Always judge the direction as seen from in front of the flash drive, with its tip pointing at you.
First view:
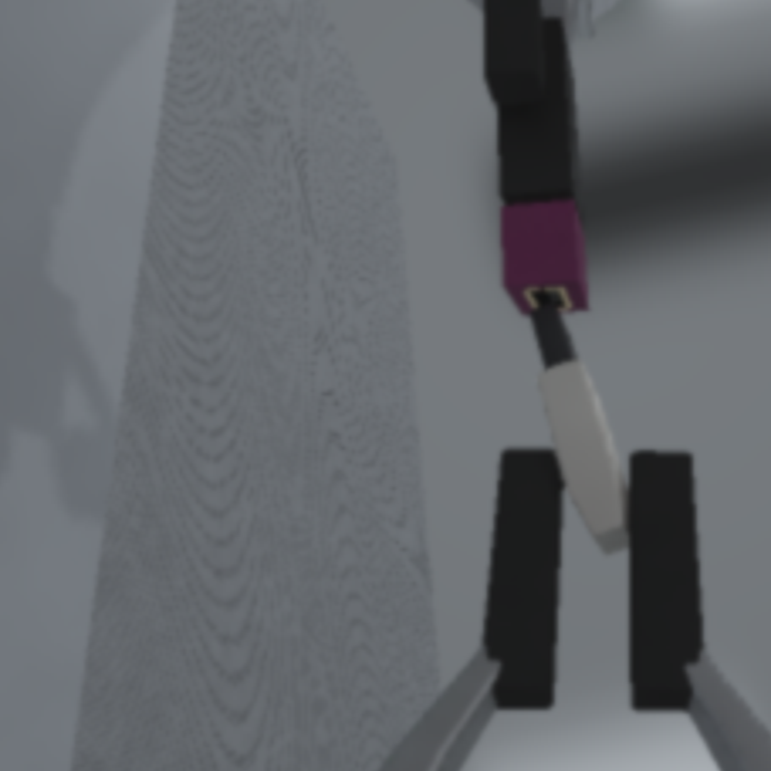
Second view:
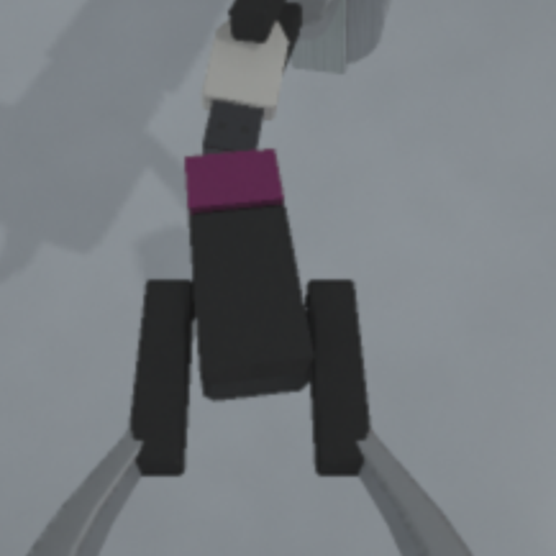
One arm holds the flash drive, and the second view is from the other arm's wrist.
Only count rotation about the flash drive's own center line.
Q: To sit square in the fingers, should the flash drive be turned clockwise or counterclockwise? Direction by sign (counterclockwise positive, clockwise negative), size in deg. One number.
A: 11
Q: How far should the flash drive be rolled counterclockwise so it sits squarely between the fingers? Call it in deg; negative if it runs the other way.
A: 11
